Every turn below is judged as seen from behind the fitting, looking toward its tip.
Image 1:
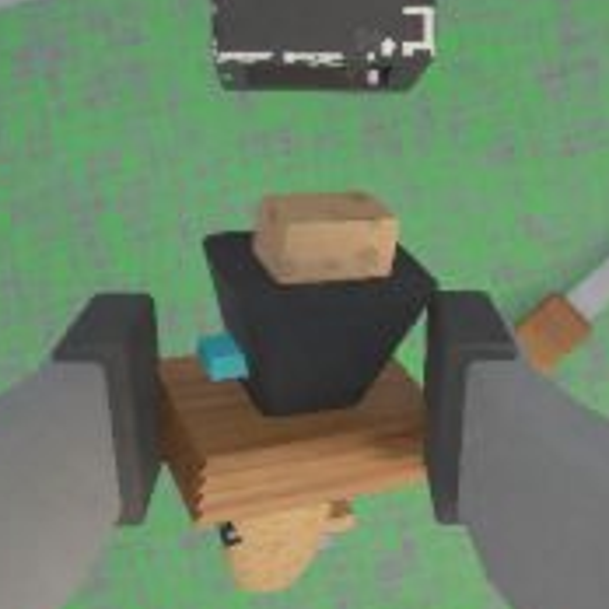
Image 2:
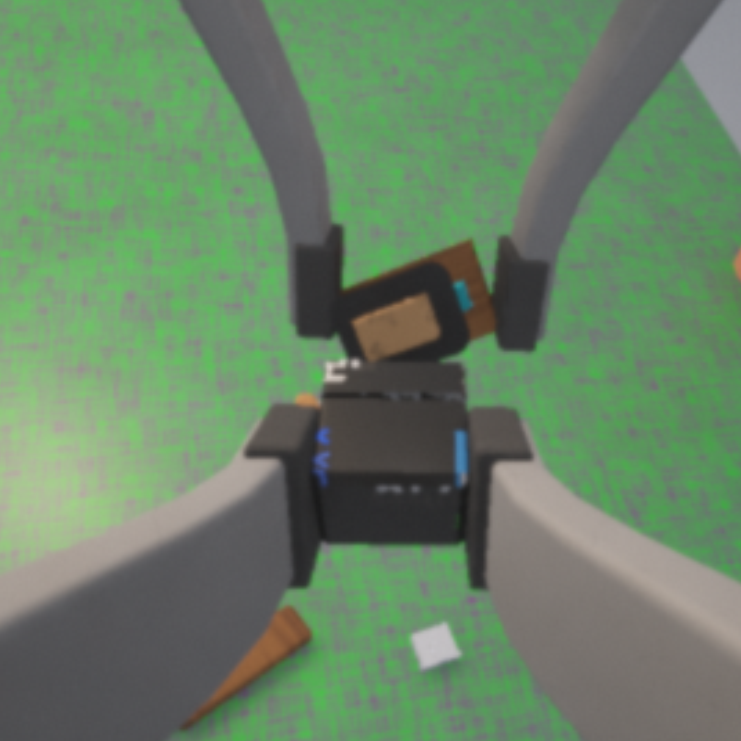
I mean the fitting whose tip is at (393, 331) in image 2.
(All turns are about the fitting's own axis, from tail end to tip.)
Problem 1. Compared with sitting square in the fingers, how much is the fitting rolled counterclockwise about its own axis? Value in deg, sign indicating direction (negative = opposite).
-25

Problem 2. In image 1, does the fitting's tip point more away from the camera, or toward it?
Toward

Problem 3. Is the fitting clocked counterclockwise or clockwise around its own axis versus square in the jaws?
Clockwise
